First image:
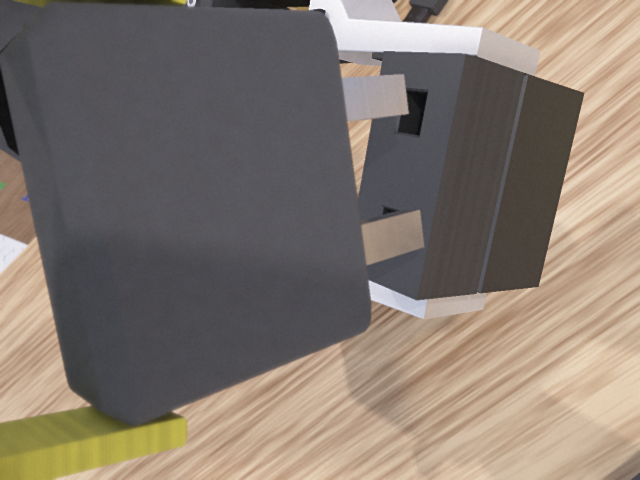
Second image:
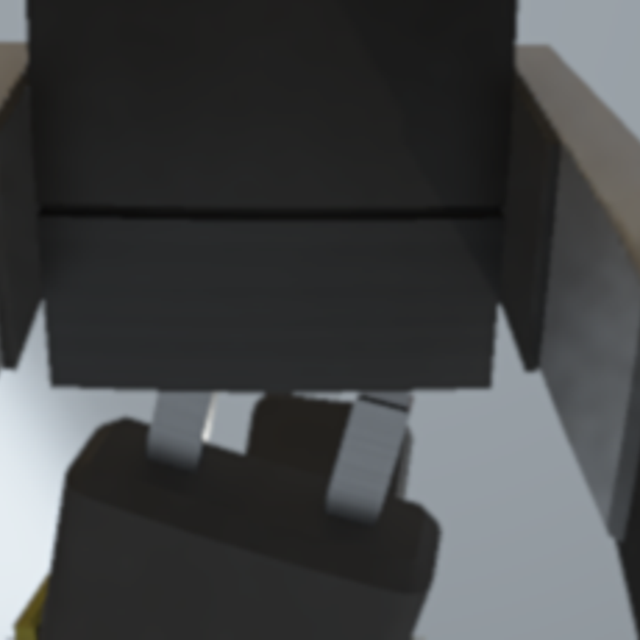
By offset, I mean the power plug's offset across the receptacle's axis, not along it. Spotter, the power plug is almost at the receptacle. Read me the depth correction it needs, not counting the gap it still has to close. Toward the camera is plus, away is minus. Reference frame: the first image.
-8 mm
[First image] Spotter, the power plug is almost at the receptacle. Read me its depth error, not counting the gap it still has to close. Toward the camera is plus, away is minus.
+8 mm
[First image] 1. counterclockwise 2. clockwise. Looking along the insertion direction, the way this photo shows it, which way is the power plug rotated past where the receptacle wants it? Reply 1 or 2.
1
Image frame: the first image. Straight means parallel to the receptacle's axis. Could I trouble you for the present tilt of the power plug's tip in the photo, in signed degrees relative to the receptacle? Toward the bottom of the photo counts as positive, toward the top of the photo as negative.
-11.7°
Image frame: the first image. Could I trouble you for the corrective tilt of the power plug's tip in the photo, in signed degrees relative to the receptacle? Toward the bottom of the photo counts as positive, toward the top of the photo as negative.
+11.7°
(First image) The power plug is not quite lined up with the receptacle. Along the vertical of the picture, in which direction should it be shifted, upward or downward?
Downward
